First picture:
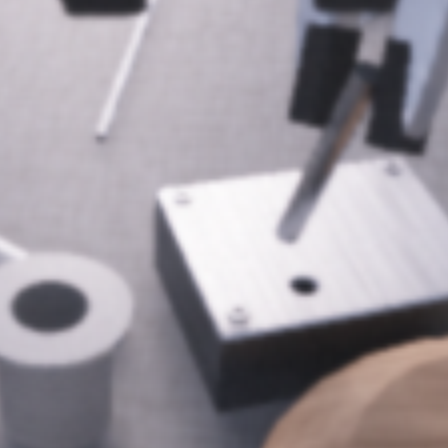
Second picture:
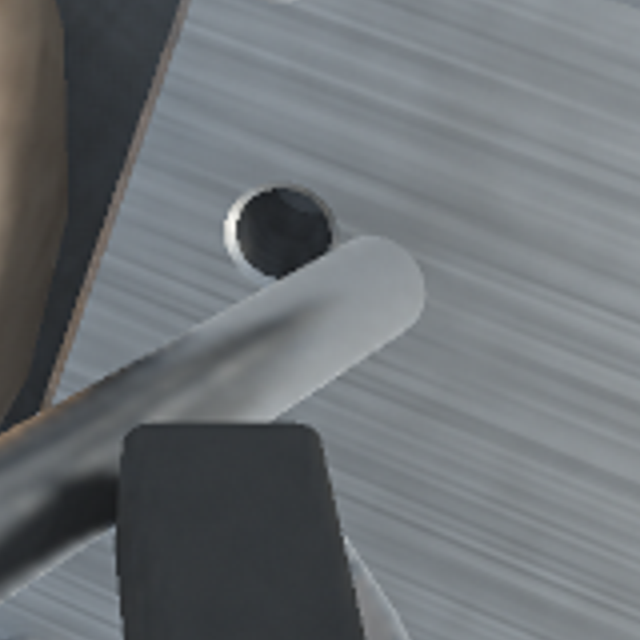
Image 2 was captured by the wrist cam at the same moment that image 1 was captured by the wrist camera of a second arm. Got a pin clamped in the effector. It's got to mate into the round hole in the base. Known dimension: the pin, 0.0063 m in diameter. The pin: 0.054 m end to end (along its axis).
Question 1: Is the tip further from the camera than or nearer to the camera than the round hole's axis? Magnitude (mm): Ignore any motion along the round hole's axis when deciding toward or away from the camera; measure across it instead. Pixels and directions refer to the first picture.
further, 5.0 mm
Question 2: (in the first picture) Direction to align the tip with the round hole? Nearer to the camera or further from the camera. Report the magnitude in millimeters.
nearer, 5.0 mm
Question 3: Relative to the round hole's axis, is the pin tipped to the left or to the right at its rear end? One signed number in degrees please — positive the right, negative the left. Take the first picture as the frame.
13
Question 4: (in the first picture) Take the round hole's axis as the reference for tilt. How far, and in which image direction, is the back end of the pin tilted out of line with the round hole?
13° to the right
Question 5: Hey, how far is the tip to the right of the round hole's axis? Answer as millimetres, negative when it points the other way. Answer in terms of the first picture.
-5.3
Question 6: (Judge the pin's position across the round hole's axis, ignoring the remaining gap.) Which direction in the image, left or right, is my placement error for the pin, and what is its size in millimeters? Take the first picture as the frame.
Left, 5.3 mm
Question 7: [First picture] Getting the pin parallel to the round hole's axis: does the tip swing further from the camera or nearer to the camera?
nearer
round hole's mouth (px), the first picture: [304, 285]
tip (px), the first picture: [287, 233]
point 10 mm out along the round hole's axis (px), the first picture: [308, 251]
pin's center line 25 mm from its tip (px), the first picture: [322, 166]
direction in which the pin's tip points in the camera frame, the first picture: [-0.27, 0.61, 0.74]
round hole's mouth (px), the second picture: [281, 236]
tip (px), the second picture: [376, 285]
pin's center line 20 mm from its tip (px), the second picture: [214, 385]
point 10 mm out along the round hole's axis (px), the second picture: [259, 281]
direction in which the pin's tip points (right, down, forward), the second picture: [0.61, -0.17, 0.77]
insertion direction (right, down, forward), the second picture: [0.31, -0.19, 0.93]
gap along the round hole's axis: 10.3 mm
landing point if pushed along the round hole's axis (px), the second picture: [391, 238]
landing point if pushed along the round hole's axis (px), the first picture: [283, 268]
